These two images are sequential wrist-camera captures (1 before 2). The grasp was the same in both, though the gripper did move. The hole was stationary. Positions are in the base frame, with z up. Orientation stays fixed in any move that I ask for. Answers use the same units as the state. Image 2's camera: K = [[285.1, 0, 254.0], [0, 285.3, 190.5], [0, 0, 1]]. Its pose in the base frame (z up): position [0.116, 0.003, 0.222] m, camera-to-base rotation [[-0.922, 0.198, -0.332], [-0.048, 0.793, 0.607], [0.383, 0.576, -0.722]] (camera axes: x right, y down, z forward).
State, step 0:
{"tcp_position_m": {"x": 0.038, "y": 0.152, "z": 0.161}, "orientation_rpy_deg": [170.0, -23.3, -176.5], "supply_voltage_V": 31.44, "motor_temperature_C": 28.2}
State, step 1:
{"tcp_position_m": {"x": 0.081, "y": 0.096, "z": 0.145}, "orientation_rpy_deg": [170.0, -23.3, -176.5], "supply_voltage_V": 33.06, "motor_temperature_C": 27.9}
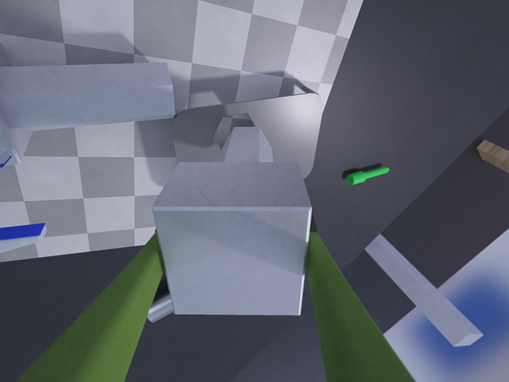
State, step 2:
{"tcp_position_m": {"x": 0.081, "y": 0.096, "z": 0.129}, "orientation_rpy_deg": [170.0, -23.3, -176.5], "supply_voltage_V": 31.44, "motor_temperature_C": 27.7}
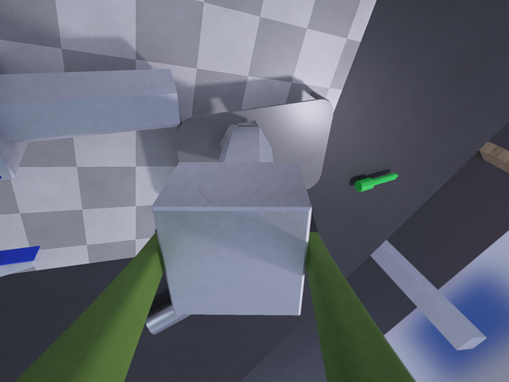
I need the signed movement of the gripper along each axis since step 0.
{"x": 0.043, "y": -0.056, "z": -0.032}
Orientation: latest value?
[170.0, -23.3, -176.5]
